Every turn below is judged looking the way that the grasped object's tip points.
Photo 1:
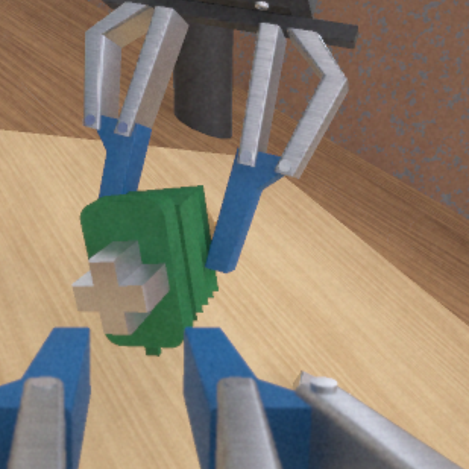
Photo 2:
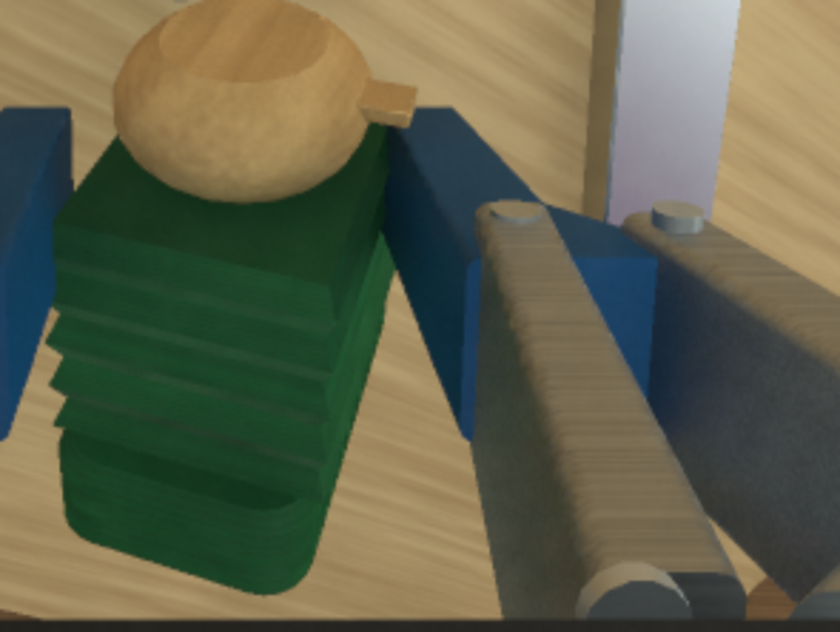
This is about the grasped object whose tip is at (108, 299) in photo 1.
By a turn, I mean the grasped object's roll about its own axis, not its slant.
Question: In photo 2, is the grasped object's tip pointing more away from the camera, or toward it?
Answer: Away
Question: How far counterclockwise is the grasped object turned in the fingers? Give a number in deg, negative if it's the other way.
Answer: -19
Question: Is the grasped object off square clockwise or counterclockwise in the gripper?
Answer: Clockwise
